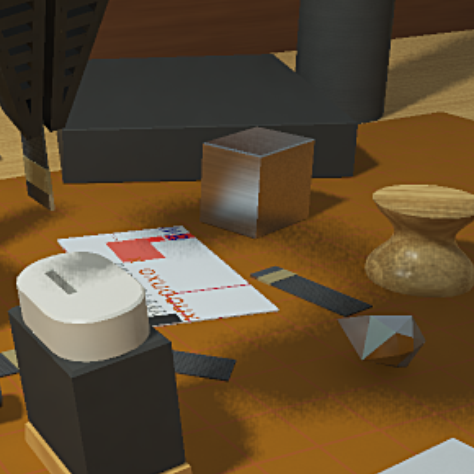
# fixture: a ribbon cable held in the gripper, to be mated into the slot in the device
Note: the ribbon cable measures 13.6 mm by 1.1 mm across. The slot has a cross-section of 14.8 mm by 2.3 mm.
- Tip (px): [41, 202]
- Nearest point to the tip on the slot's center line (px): [47, 200]
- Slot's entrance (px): [60, 281]
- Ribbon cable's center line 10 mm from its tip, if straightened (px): [34, 162]

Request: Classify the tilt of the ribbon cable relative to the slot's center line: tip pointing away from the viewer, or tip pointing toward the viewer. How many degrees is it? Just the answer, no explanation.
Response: Toward, 2°
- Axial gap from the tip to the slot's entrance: 21 mm
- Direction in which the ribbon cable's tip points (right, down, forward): [0.14, 0.92, 0.36]

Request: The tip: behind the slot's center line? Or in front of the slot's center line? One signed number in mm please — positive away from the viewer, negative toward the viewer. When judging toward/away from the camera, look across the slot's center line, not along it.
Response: -1
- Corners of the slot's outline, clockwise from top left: [44, 271], [52, 269], [78, 291], [69, 294]
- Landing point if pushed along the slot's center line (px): [54, 283]

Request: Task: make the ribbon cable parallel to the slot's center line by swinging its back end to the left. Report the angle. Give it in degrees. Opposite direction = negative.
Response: 2
